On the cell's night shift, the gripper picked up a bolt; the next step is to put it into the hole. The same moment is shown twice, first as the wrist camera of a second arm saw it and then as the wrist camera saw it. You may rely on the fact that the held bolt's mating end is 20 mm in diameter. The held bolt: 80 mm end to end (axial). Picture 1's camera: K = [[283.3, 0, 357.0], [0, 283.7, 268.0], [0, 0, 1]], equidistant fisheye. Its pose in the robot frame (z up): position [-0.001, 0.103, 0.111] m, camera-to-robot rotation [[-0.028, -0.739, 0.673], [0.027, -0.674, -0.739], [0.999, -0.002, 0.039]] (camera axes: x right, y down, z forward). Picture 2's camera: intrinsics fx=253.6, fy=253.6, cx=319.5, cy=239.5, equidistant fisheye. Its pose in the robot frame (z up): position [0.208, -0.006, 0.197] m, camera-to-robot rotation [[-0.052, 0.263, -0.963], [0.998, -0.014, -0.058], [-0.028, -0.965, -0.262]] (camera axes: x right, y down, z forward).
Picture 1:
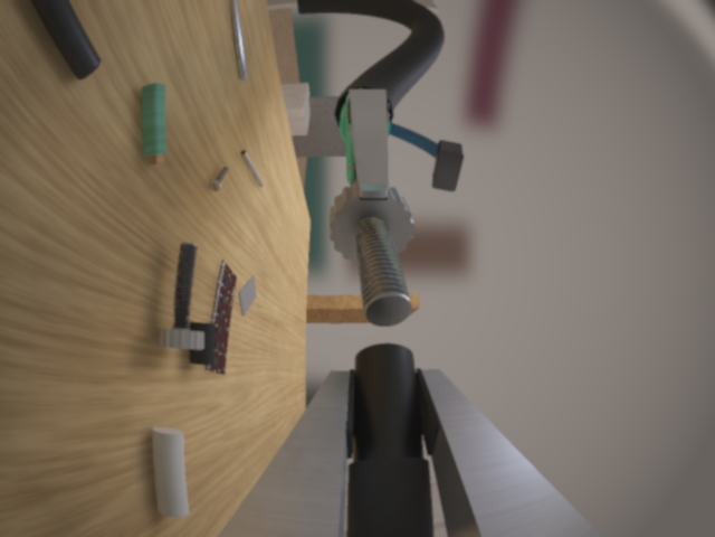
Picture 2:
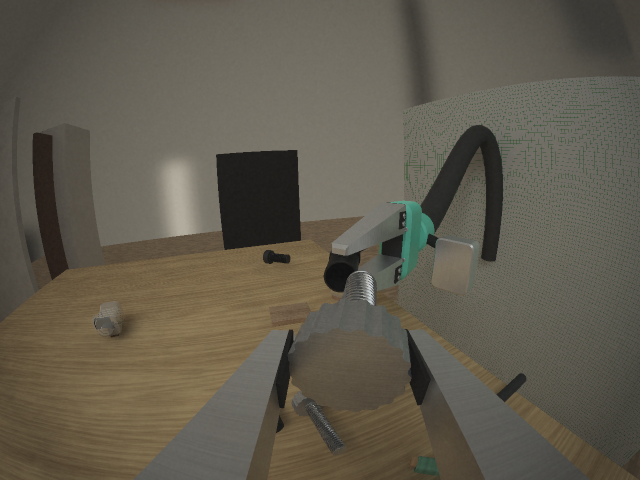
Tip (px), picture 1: (388,312)
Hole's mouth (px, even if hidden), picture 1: (384,358)
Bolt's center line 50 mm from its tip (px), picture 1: (374,241)
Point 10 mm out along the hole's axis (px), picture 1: (383,338)
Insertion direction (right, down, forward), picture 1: [-0.01, 0.66, -0.75]
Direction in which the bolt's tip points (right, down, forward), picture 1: [0.06, 0.63, -0.78]
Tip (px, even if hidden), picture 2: (361,283)
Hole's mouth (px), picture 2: (340,277)
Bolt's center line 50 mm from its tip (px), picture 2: (354,331)
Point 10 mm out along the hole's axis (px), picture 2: (339,282)
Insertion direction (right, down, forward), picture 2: [0.16, -0.22, 0.96]
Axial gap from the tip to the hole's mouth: 12.6 mm
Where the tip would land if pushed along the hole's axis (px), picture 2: (361,276)
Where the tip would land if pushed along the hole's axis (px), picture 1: (390,338)
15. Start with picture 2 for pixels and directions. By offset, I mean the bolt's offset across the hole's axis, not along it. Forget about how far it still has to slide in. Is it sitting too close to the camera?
Yes
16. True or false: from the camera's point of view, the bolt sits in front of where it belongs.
True
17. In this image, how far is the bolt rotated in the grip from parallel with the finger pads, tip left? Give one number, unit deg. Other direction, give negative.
-10
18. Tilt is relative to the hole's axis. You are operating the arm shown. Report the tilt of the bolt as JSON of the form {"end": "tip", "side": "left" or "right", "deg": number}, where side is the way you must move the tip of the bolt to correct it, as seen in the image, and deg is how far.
{"end": "tip", "side": "left", "deg": 3}
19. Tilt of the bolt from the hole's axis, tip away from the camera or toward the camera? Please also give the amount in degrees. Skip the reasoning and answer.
Toward, 5 degrees
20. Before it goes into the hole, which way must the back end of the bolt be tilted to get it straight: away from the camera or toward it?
The back end must be tilted 5° toward the camera.
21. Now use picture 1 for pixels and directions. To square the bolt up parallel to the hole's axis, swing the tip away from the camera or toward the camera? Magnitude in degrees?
Away, 2 degrees
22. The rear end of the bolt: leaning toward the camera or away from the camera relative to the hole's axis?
Away
